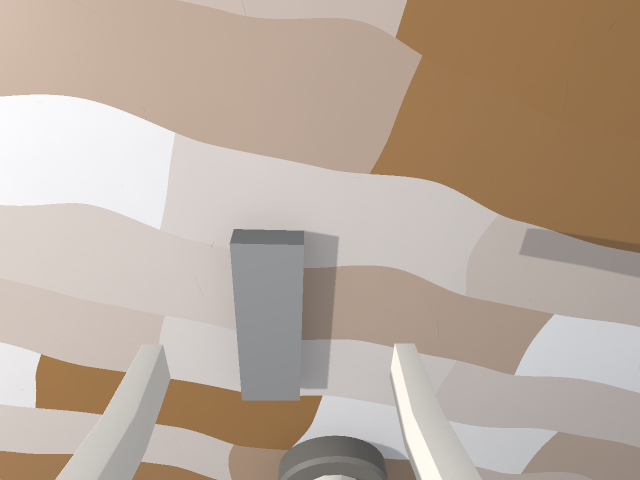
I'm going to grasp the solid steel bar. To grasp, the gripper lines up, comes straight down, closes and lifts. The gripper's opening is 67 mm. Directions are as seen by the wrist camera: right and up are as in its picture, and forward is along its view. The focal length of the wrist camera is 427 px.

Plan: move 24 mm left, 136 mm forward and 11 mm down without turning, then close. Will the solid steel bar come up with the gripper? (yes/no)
yes

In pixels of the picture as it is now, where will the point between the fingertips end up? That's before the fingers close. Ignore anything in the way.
(262, 315)
